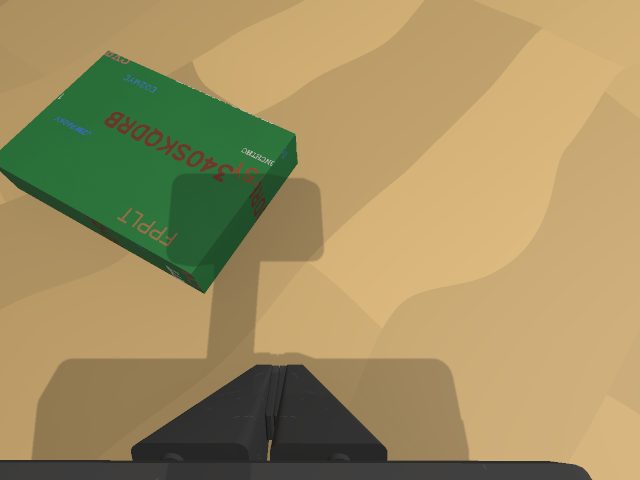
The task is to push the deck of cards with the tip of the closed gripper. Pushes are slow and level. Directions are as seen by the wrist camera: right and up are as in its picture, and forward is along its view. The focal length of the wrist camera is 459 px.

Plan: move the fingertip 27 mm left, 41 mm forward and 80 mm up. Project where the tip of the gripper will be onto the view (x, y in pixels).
(224, 154)

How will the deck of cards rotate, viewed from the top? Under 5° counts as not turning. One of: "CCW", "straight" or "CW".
CCW

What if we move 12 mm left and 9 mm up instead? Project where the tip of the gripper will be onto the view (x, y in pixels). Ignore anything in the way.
(243, 348)

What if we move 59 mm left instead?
(97, 376)
